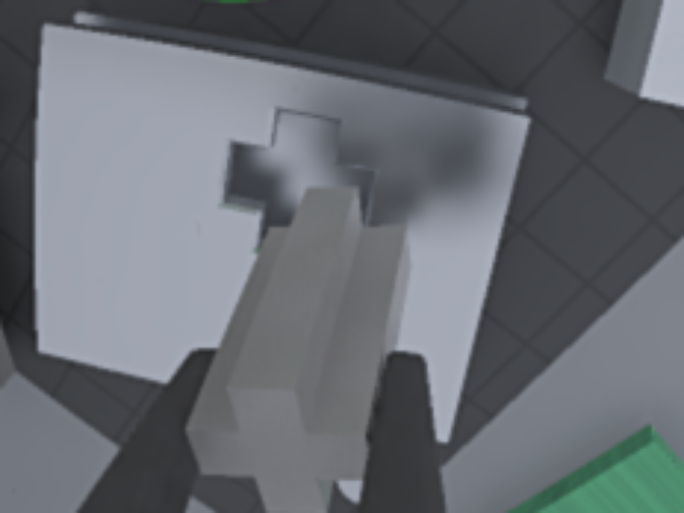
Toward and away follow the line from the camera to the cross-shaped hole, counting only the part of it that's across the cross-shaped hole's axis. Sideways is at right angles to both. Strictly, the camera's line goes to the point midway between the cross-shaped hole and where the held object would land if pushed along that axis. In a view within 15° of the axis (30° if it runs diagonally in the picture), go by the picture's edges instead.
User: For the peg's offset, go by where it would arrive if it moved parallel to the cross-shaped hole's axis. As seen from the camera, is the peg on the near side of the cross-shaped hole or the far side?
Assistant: far
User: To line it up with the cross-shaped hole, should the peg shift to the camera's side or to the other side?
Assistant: the camera's side
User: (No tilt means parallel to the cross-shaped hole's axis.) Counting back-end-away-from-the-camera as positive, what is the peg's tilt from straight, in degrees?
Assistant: 10 degrees
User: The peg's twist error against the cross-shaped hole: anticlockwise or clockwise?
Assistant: The twist error is anticlockwise.
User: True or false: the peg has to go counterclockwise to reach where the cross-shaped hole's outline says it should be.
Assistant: False.
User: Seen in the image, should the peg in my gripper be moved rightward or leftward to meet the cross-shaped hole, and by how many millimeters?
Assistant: Leftward, 15.4 mm
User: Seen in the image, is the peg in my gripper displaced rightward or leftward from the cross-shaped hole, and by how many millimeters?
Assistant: Rightward, 15.4 mm
